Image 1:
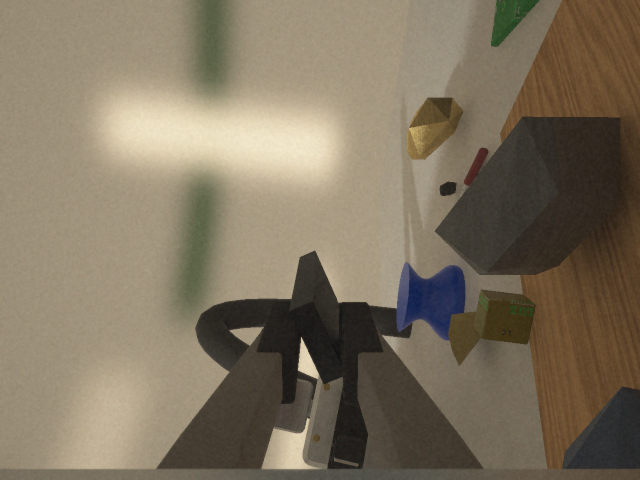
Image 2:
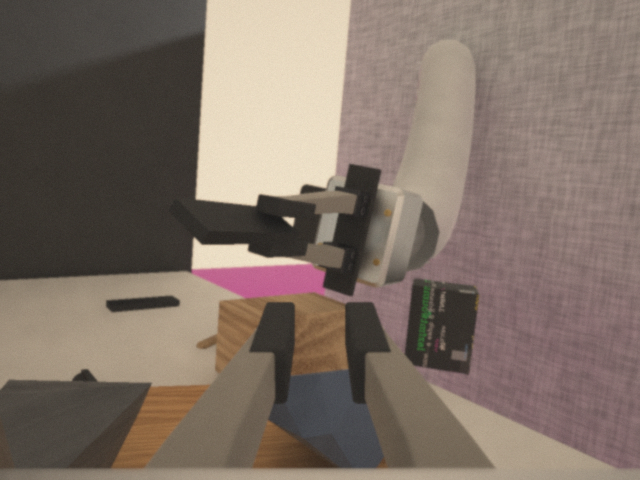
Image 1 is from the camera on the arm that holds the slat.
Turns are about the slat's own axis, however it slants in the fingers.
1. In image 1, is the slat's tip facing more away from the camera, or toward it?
Away
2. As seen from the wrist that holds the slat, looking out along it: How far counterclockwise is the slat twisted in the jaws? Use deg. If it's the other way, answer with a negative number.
+24
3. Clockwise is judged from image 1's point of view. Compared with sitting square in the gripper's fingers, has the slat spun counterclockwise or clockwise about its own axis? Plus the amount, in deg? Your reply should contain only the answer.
24° counterclockwise
